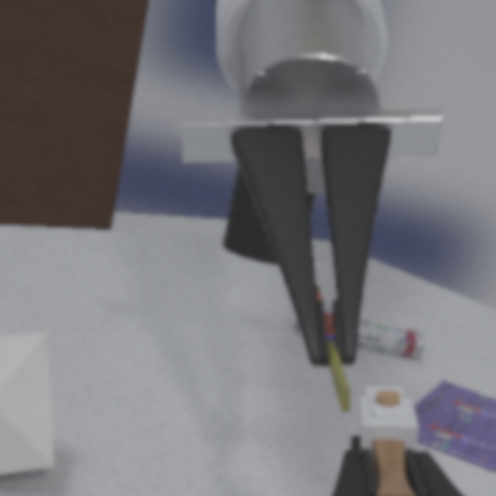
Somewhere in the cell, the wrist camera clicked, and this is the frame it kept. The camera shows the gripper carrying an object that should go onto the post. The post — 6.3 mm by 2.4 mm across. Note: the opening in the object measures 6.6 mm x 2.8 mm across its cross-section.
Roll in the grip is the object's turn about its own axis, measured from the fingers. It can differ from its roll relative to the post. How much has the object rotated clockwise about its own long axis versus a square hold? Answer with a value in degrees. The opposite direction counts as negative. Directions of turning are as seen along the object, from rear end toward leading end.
0

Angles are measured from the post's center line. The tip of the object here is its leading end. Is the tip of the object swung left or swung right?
It's swung right.

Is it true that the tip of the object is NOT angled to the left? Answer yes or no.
yes

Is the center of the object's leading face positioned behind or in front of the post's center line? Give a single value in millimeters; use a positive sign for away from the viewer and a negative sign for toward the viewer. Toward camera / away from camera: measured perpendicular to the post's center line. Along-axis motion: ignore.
+5.5

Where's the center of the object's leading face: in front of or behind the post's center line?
behind

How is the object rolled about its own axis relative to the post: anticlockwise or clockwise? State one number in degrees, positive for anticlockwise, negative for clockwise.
-3

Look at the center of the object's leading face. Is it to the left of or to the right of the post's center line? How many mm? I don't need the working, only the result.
7.2 mm right

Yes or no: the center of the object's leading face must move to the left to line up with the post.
yes

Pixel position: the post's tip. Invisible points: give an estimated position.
(345, 399)

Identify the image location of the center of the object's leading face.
(382, 411)

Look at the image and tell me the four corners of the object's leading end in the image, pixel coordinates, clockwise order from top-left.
(364, 385), (403, 387), (399, 437), (362, 436)

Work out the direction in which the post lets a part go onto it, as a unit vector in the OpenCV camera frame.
[-0.07, -0.26, 0.96]

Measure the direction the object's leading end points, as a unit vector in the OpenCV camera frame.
[0.02, -0.31, 0.95]

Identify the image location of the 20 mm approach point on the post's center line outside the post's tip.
(354, 428)

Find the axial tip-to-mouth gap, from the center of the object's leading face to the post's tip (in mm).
1.4

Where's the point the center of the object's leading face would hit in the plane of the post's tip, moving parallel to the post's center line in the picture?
(381, 410)

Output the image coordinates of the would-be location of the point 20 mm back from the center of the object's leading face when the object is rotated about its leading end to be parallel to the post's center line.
(395, 441)

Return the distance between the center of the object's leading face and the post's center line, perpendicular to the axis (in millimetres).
9.1

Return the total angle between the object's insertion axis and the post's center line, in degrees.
6
